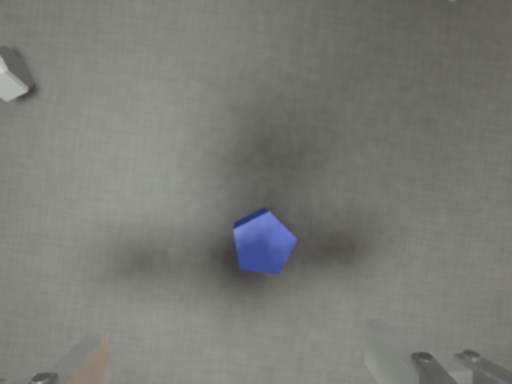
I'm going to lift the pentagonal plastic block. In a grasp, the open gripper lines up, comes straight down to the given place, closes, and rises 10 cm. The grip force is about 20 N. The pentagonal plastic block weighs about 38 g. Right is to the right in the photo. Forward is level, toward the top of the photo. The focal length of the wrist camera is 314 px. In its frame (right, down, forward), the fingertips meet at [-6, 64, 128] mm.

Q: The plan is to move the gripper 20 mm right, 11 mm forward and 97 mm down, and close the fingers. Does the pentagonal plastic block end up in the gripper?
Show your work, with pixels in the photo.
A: Open fingertips: [192, 261] and [336, 256]
Their height above the table: 20 mm
Way in: clear.
The fingers overlap it by 14 mm from their tips.
Width at the pads: 36 mm
Once gripped, the pads press on it about 20° from head-on.
Weight: about 38 g
Center of mass: [261, 239], 13 mm horizontally from the middle of where it's gripped
The pads can hold that.
Answer: Yes.
